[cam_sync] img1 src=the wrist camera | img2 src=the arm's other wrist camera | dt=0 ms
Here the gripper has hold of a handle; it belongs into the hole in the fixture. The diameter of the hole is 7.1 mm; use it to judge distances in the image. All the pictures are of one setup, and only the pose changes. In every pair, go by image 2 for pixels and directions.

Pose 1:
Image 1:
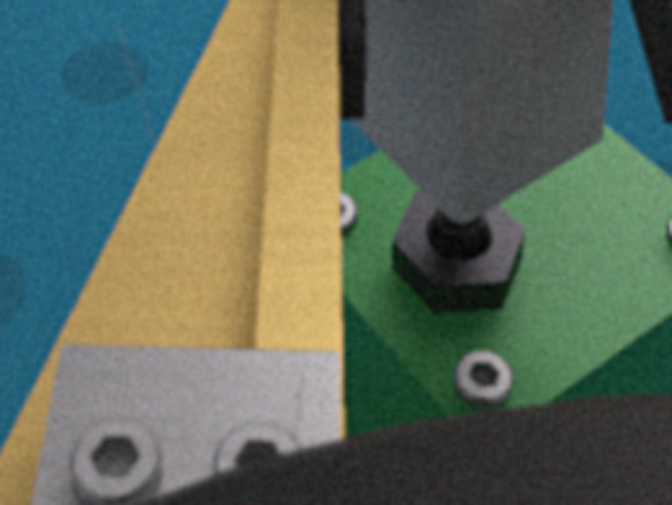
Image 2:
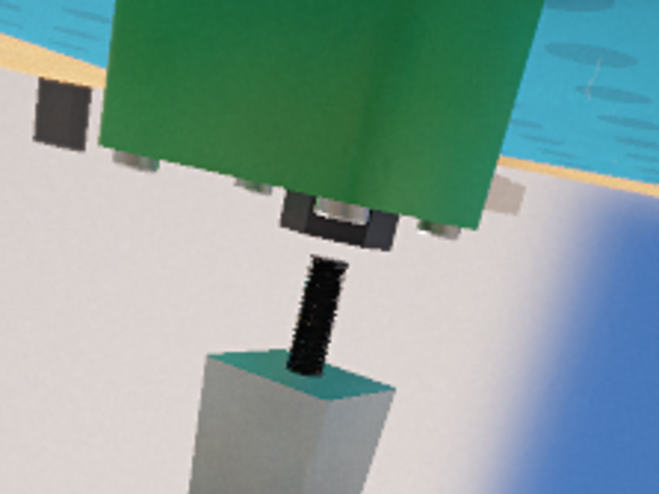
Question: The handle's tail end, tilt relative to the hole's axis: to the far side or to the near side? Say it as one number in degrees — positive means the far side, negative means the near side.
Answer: 0
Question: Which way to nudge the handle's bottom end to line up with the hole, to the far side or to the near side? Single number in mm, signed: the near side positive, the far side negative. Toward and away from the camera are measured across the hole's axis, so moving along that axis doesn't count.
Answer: 0
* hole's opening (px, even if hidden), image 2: (334, 239)
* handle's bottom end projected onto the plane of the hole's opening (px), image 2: (334, 239)
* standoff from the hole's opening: 3 mm

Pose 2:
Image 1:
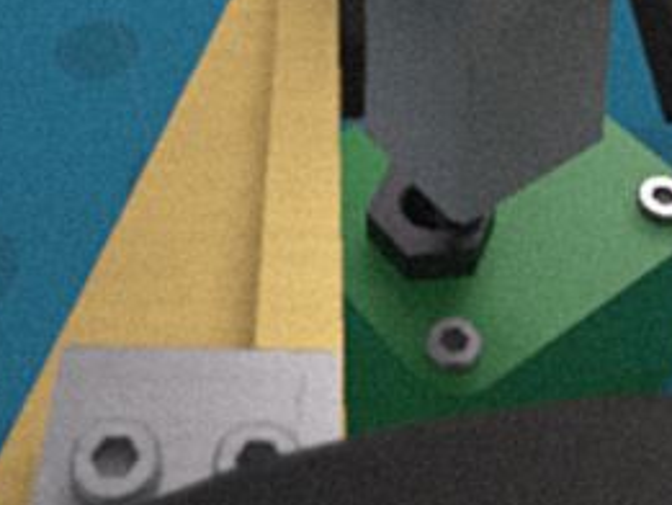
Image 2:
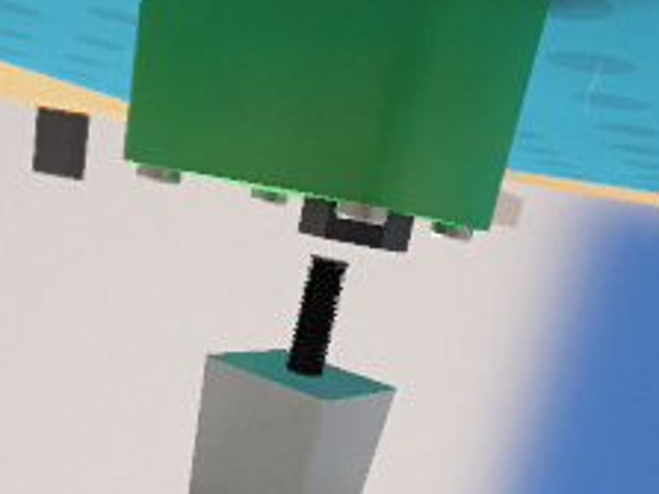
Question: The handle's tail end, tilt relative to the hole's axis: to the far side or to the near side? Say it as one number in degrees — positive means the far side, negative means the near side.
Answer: 1
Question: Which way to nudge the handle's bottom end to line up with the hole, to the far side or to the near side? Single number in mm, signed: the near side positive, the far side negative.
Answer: -5
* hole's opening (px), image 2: (351, 242)
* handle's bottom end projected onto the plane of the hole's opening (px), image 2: (333, 240)
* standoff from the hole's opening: 2 mm

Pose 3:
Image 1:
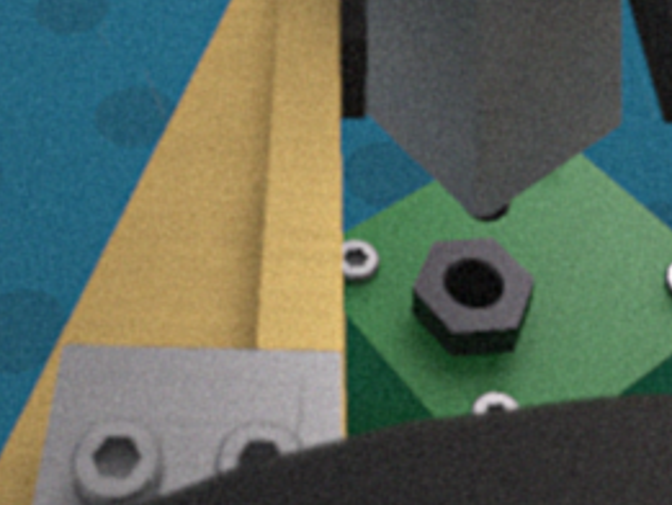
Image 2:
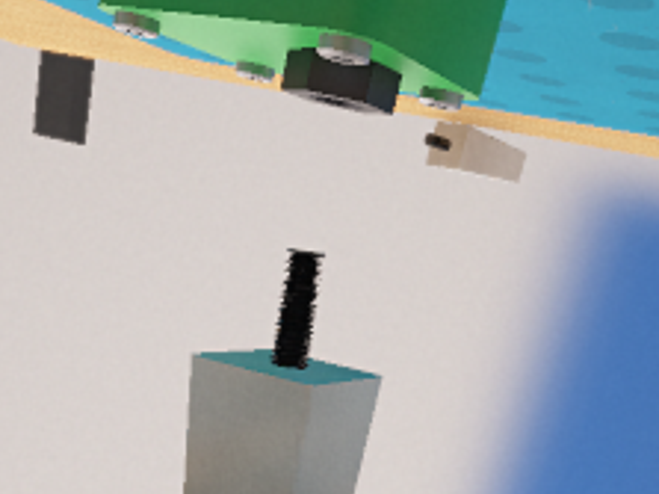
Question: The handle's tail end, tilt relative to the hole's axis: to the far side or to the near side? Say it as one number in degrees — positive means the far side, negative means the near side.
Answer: -3
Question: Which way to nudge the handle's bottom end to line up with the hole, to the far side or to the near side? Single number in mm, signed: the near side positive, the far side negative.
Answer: -4
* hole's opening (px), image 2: (336, 102)
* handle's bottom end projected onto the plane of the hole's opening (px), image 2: (339, 100)
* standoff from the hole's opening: 20 mm
